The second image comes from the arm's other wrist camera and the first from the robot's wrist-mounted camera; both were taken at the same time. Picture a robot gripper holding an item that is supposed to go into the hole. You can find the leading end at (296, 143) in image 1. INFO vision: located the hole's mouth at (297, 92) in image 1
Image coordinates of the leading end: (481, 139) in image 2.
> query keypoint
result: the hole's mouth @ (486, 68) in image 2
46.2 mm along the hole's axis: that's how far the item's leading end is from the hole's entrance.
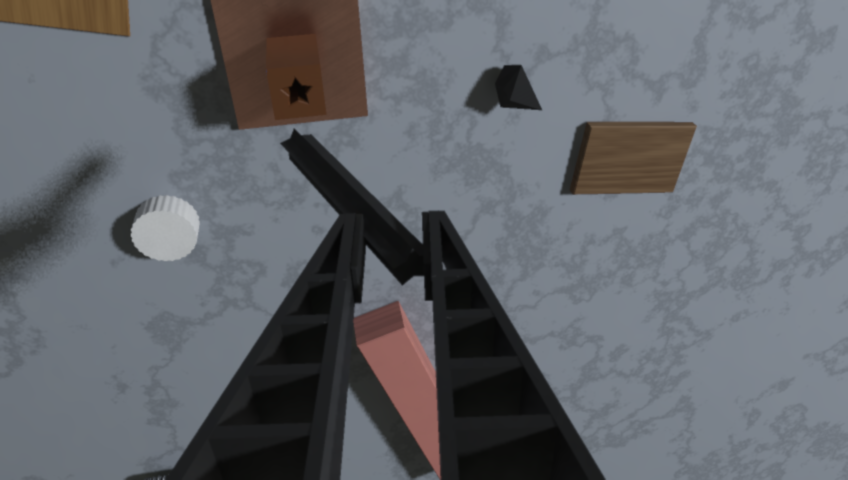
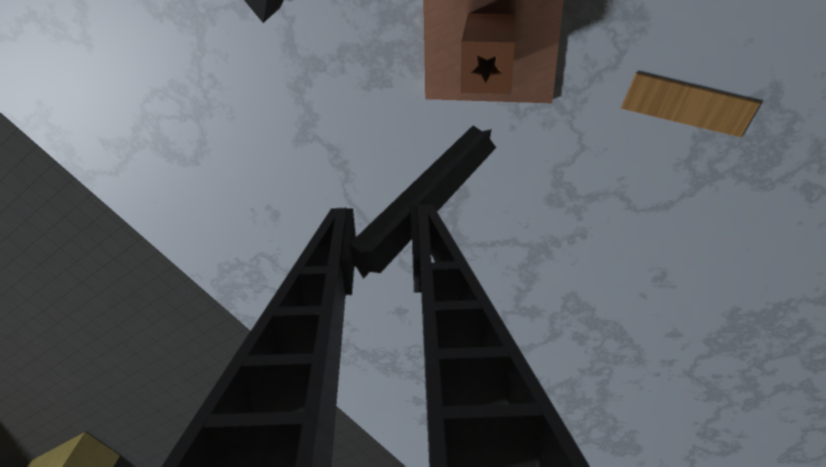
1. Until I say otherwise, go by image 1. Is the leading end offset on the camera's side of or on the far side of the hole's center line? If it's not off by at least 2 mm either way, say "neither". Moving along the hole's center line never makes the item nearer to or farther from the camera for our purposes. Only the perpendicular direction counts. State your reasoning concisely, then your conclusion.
Image 1: leading end at (296, 143), hole at (297, 92)
Image 2: leading end at (481, 139), hole at (486, 68)
Let g be the gap along the axis, d the offset away from image 1's camera, and s the offset to the right in image 1
s ≈ -1.2 mm
In image 1 it looks 14.4 mm out along the axis: 0.39 g + 0.92 d + 0.01 s = 14.4
In image 2 it looks 20.8 mm out along the axis: 0.37 g - 0.93 d - 0.01 s = 20.8
Solving: g = 46.3 mm, d = -3.9 mm
Final answer: Camera's side
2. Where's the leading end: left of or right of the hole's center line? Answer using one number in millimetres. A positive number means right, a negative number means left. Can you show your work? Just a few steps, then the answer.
Leading end at (296, 143), hole at (297, 92)
Gap along the axis ≈ 46.2 mm
Pushed straight in, it lands at (293, 81)
Its miss has a component of 3.4 px left
Scale that way ≈ 2.91 px/mm
Offset = 3.4 / 2.91 = 1.2 mm
Final answer: -1.2
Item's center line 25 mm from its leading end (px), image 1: (332, 181)
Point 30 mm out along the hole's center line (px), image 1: (299, 131)
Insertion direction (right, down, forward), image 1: [-0.18, -0.58, 0.79]
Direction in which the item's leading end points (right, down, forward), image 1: [-0.52, -0.51, 0.69]
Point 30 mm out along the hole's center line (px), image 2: (482, 103)
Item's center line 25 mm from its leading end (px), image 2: (444, 177)
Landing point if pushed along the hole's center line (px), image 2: (488, 79)
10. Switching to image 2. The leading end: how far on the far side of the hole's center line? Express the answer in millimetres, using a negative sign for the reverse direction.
4.1
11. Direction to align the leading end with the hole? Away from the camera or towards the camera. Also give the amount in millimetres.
4.1 mm towards
